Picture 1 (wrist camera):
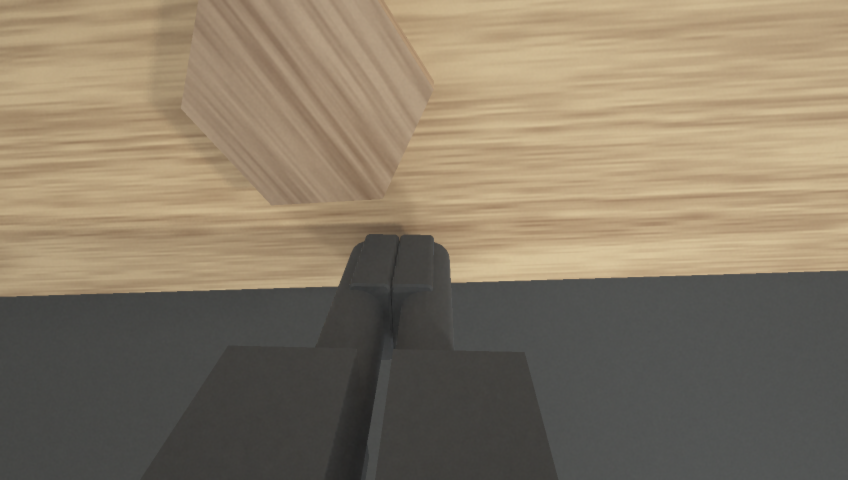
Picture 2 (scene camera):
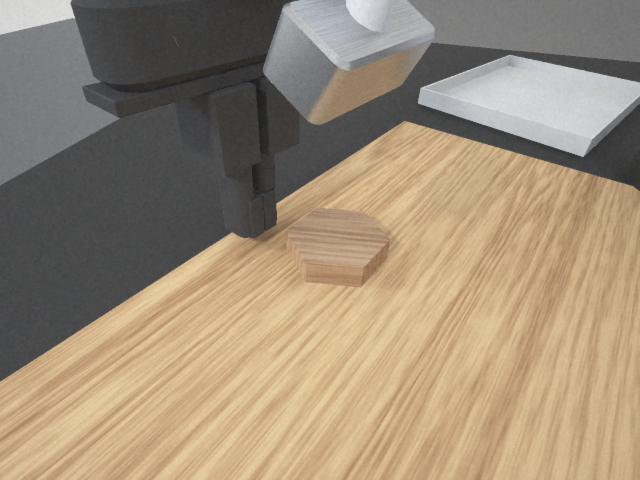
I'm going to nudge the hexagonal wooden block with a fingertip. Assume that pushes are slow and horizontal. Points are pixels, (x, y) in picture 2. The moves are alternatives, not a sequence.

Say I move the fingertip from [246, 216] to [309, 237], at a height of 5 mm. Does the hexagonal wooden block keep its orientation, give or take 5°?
Yes.

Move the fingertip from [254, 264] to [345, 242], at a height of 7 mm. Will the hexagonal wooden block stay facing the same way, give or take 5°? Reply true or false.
true

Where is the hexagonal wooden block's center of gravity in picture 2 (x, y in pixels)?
[337, 244]

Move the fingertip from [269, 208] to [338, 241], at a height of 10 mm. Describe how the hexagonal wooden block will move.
It slides along with almost no turn.

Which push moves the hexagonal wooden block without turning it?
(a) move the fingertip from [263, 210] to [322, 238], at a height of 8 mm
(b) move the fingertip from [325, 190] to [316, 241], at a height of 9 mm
(a)

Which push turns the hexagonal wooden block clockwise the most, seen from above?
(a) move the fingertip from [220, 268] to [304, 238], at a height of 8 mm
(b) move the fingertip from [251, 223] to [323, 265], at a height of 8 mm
(a)
